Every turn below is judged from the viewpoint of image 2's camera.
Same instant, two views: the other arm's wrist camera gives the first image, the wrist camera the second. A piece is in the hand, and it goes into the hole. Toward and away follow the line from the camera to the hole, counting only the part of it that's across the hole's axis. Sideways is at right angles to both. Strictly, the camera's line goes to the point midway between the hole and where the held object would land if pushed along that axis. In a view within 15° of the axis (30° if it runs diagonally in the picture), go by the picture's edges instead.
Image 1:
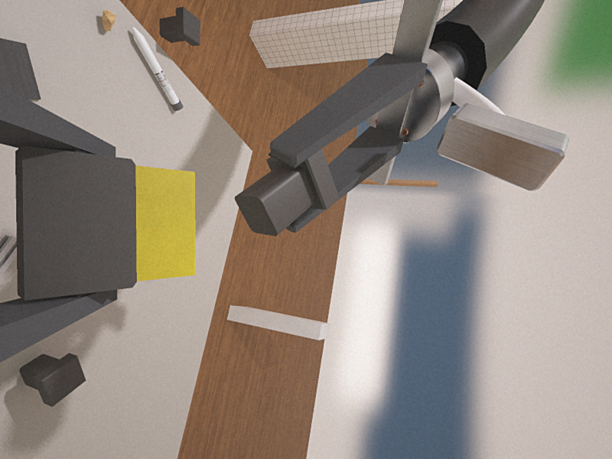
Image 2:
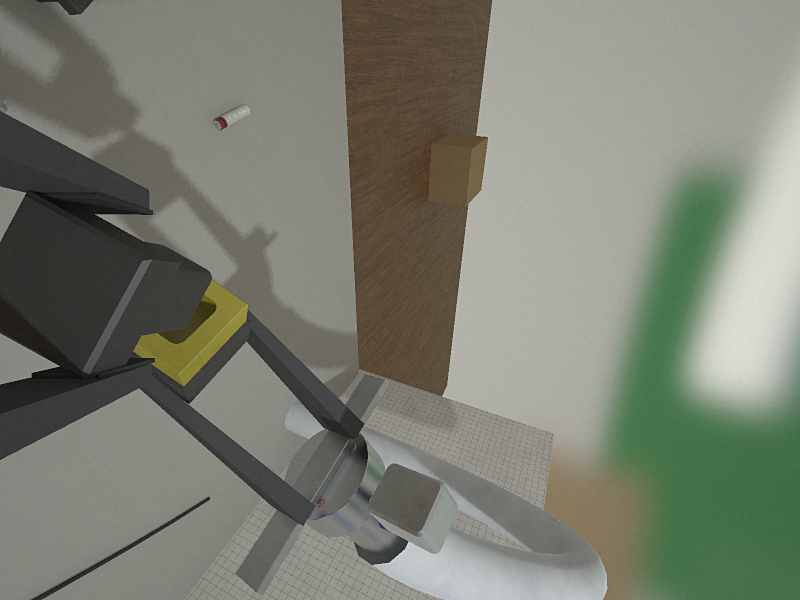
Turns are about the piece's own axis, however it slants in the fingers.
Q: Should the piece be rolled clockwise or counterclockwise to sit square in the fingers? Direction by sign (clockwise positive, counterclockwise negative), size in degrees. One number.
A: -29
